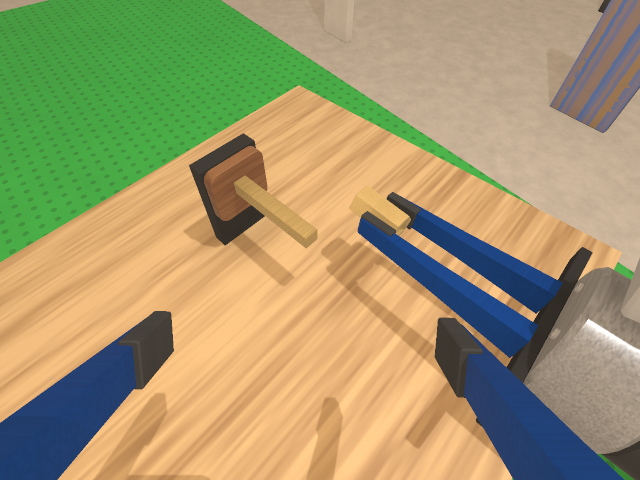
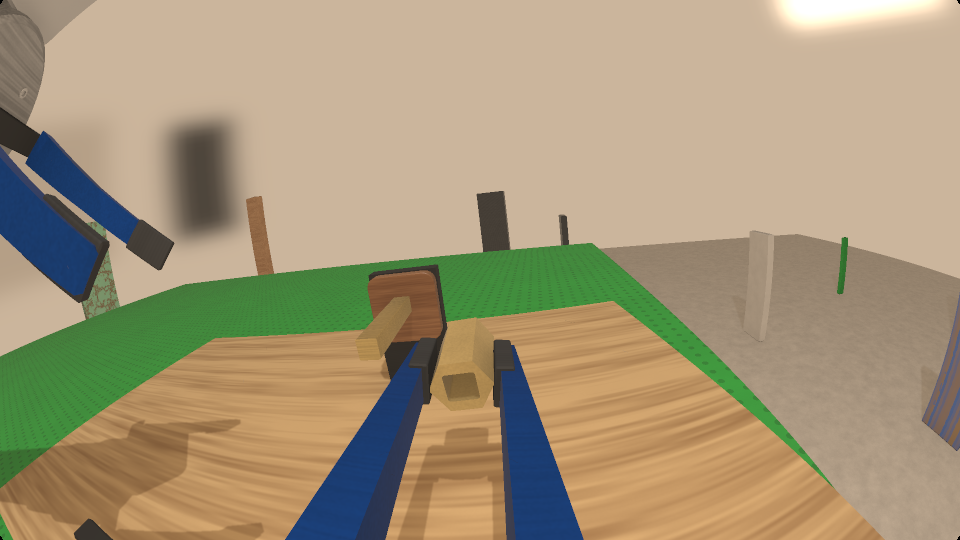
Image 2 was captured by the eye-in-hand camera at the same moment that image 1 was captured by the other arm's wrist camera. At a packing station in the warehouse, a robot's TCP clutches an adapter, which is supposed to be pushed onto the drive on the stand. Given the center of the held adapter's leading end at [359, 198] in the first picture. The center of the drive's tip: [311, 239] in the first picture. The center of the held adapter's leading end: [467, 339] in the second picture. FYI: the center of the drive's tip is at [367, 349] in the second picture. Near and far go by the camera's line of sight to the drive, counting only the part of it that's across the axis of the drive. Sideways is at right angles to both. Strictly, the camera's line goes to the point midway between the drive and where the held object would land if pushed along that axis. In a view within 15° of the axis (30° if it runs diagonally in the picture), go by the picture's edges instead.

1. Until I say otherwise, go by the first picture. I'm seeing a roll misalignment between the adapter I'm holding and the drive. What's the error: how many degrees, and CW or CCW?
4° CCW
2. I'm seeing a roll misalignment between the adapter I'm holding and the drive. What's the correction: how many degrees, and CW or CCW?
4° CW
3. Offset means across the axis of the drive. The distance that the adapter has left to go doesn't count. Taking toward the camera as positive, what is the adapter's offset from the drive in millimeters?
-21 mm
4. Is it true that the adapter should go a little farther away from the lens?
No
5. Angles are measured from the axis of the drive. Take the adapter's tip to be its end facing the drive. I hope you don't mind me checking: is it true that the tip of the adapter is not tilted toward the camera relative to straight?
No
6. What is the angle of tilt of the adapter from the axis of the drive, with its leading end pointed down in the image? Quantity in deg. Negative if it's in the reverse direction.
-3
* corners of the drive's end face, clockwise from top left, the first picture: [305, 238], [317, 228], [317, 239], [305, 248]
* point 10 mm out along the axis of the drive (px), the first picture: [324, 249]
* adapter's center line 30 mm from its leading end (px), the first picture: [398, 228]
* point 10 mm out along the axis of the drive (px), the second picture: [359, 360]
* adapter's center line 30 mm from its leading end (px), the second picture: [461, 385]
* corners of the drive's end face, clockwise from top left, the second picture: [354, 339], [376, 338], [381, 359], [360, 360]
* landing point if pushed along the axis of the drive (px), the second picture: [467, 338]
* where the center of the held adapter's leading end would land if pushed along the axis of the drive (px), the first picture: [358, 198]
